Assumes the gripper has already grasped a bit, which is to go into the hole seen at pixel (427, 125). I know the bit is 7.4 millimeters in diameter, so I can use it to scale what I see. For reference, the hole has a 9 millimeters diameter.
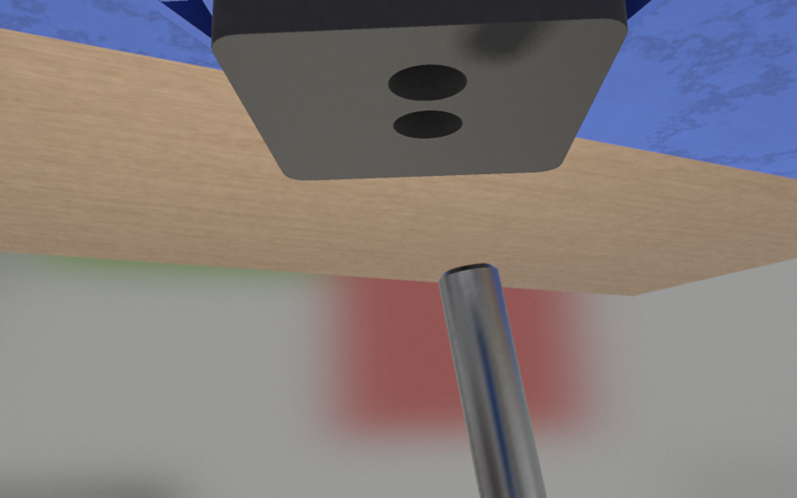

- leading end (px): [466, 270]
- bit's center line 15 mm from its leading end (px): [492, 394]
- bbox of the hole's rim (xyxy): [393, 110, 462, 138]
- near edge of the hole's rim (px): [426, 110]
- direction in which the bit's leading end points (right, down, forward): [-0.17, -0.96, 0.24]
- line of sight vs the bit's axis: 79°
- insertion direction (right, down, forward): [-0.02, -0.97, 0.24]
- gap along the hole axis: 19.3 mm
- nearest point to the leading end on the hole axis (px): [433, 272]
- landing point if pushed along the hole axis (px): [460, 121]
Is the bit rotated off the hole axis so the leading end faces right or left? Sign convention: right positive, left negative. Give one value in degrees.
-9
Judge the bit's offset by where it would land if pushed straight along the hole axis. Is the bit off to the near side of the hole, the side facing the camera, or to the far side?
near
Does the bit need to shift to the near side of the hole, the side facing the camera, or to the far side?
far
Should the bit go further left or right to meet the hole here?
left
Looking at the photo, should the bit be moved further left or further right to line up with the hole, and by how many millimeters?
Further left, 4.1 mm
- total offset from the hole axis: 4.2 mm
